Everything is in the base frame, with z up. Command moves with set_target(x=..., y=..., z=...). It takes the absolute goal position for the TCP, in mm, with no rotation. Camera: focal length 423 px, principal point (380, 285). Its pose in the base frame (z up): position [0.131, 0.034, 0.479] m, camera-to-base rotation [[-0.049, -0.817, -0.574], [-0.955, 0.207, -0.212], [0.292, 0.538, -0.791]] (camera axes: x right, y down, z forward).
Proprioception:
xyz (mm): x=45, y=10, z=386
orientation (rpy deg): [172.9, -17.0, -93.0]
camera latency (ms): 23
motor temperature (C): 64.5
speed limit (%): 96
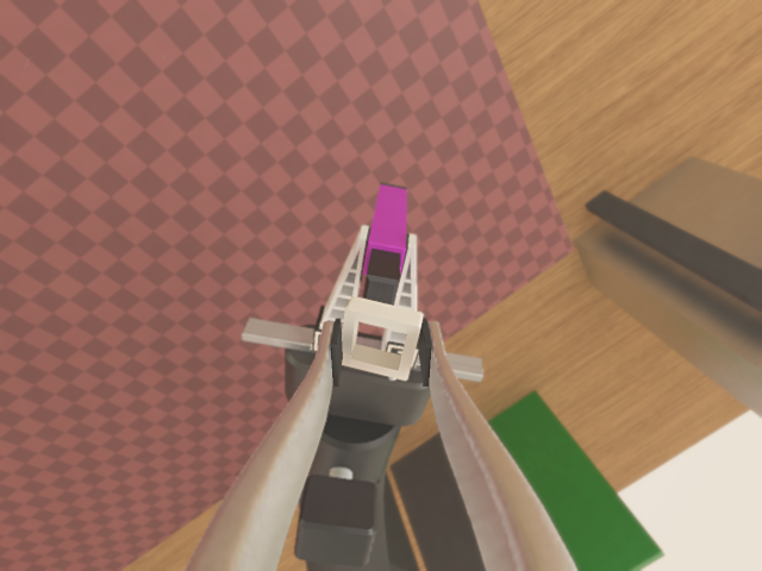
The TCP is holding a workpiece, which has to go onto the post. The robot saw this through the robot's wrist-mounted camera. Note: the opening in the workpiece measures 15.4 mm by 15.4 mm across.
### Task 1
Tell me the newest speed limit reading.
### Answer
96%
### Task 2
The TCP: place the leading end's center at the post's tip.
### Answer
set_target(x=42, y=4, z=362)
